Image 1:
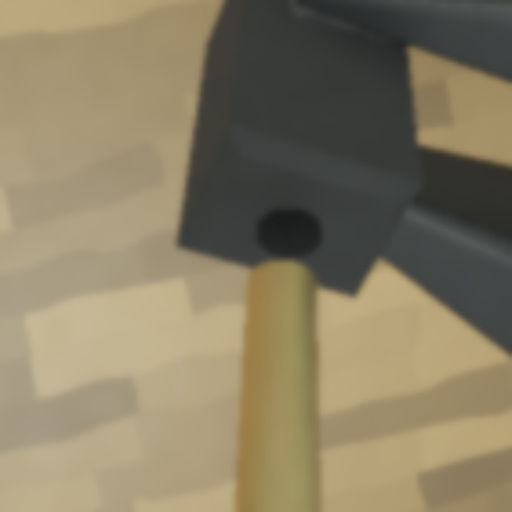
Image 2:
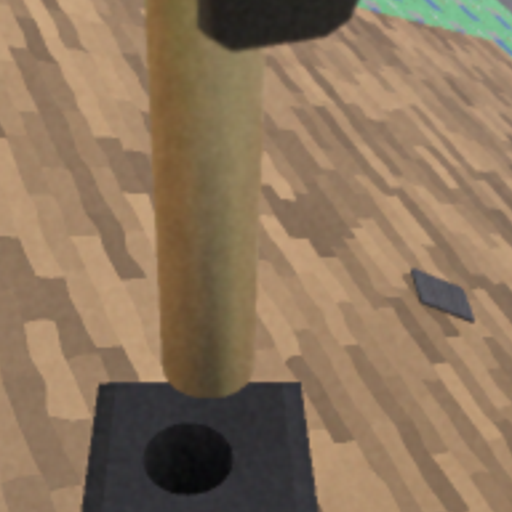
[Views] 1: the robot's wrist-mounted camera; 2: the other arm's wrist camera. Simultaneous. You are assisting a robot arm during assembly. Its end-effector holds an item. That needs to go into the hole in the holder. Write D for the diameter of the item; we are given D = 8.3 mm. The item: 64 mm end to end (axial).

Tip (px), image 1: (281, 286)
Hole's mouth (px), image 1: (289, 233)
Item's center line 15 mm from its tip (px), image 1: (279, 393)
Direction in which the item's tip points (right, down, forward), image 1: [0.03, -0.54, 0.84]
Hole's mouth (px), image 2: (188, 457)
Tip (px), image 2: (207, 363)
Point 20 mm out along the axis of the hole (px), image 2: (182, 297)
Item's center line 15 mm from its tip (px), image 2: (207, 230)
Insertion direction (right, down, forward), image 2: [0.03, 0.84, 0.55]
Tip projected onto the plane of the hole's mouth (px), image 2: (209, 446)
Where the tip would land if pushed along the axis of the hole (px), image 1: (284, 219)
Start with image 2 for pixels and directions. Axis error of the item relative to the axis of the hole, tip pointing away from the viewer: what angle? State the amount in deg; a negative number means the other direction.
1
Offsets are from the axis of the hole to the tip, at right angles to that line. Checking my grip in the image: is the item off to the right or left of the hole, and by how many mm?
Right, 2.1 mm
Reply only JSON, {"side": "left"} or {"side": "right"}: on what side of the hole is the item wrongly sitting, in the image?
{"side": "right"}
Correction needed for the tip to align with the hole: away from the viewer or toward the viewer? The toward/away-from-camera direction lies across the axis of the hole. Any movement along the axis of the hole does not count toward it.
Toward
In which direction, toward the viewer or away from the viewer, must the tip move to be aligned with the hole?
Toward
